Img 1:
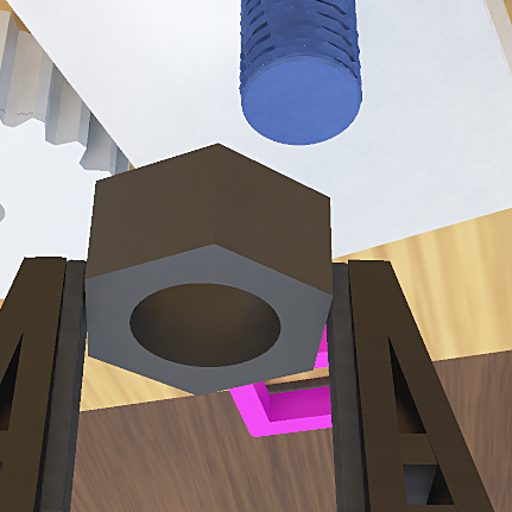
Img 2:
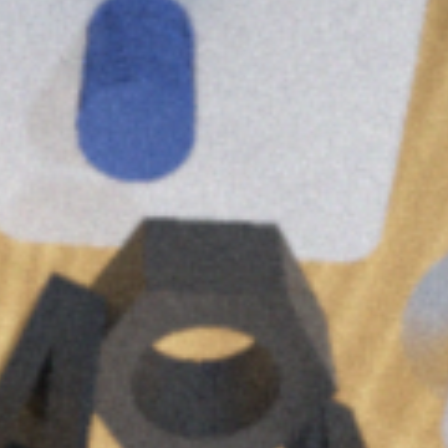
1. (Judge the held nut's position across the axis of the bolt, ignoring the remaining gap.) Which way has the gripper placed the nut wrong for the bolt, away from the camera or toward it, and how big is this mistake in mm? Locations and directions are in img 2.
Away from the camera, 5.9 mm.
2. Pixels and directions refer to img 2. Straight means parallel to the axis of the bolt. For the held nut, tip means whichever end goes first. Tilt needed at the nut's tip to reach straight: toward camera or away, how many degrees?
Toward, 2°
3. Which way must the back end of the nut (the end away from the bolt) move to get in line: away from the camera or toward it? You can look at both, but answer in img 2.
Away from the camera
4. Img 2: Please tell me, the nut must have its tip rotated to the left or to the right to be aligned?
To the right.
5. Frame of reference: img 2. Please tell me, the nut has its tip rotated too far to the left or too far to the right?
Too far to the left.
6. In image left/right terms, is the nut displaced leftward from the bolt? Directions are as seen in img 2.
No
